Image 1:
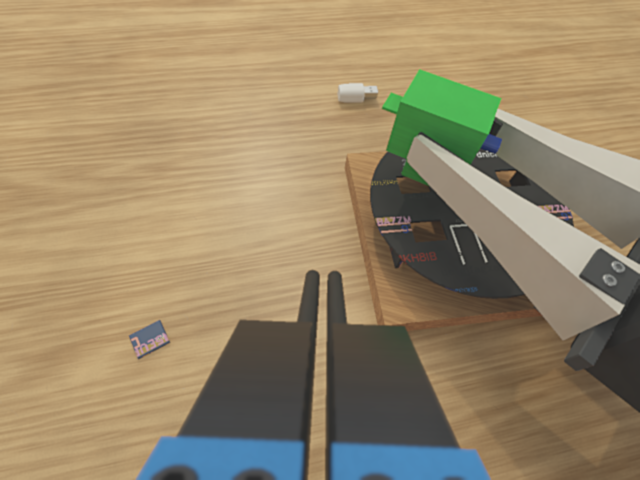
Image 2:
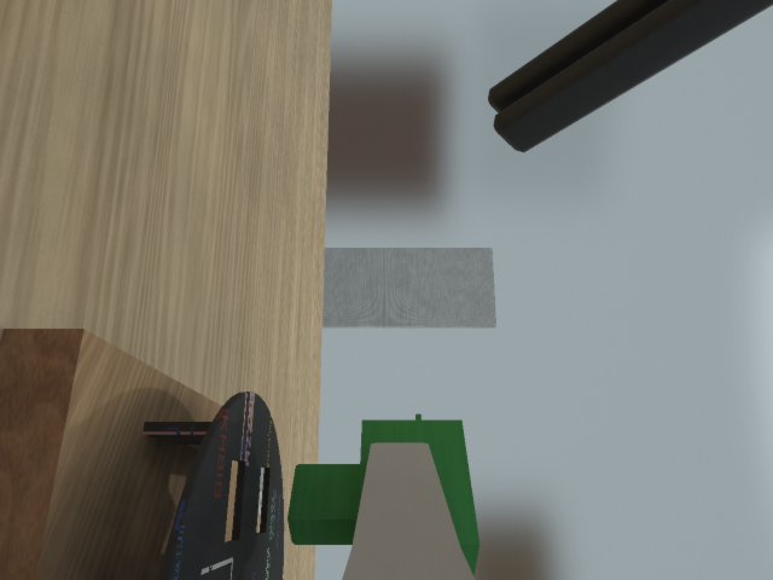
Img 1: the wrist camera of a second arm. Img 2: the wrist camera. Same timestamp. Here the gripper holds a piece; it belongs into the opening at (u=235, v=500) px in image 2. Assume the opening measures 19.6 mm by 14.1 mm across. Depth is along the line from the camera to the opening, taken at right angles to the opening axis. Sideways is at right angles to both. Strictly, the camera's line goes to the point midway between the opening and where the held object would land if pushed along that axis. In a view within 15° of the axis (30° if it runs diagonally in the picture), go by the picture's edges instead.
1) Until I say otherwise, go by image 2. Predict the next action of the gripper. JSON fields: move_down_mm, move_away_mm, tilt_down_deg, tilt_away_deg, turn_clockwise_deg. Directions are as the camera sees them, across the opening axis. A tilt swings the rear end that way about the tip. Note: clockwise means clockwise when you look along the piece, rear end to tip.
{"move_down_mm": -0.9, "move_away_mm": -34.7, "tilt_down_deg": 0, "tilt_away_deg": 0, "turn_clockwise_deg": -34}
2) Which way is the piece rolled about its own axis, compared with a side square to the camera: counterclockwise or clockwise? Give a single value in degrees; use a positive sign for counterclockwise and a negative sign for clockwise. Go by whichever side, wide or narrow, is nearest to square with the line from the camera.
-33
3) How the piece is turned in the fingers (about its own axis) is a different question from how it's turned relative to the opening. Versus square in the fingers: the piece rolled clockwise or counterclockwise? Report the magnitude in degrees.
counterclockwise, 18°
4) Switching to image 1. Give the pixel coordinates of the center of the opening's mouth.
(428, 230)
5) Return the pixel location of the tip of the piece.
(419, 173)
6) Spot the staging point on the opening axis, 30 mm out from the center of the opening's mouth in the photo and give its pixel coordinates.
(446, 199)
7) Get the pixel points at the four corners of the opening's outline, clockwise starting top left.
(409, 221), (441, 219), (448, 239), (415, 242)
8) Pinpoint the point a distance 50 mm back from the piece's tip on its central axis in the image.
(449, 106)
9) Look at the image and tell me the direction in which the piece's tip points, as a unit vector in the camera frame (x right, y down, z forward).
[-0.06, 0.51, 0.86]
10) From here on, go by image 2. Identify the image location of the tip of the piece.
(293, 503)
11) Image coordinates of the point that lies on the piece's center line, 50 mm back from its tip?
(453, 503)
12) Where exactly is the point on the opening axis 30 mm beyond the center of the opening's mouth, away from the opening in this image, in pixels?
(354, 500)
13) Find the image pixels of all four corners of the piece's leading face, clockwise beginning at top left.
(295, 465), (299, 490), (291, 542), (287, 518)
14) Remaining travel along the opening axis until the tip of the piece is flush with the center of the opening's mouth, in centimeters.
0.9 cm
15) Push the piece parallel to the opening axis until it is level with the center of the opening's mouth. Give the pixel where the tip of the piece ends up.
(263, 503)
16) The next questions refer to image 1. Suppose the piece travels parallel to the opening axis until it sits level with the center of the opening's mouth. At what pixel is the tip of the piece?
(415, 183)
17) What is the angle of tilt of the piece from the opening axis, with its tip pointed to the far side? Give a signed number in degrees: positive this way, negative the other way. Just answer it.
0
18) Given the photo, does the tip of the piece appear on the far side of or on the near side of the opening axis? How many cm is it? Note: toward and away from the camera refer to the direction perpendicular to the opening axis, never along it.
far side, 2.9 cm
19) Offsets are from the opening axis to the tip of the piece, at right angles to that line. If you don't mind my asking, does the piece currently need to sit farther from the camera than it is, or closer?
closer
